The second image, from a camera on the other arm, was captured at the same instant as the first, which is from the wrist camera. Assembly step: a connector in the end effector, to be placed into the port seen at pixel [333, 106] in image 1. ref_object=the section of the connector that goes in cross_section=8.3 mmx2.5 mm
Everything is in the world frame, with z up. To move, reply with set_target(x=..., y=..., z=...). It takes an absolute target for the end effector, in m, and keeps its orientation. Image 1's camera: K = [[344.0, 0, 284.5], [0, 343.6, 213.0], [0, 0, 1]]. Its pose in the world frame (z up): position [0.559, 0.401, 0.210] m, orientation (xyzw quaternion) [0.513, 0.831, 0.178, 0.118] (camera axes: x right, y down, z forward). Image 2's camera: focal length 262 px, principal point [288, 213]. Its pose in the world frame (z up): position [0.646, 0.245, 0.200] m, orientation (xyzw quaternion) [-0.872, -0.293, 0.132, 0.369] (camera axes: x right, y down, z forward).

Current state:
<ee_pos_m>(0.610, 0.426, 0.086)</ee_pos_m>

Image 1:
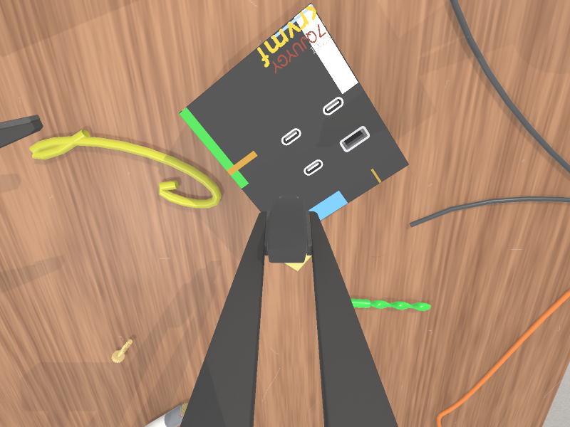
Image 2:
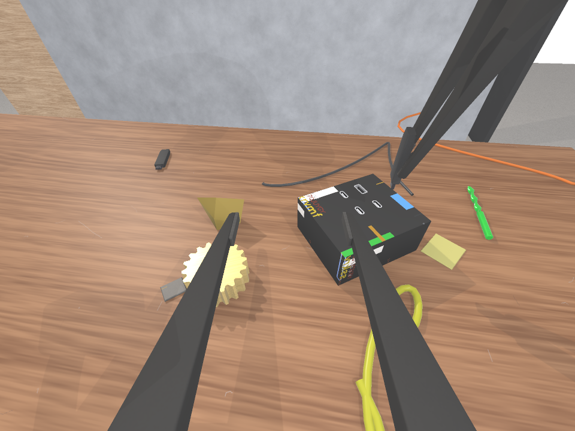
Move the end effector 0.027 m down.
set_target(x=0.610, y=0.426, z=0.059)
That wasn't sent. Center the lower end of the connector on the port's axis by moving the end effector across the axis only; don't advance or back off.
set_target(x=0.570, y=0.429, z=0.086)
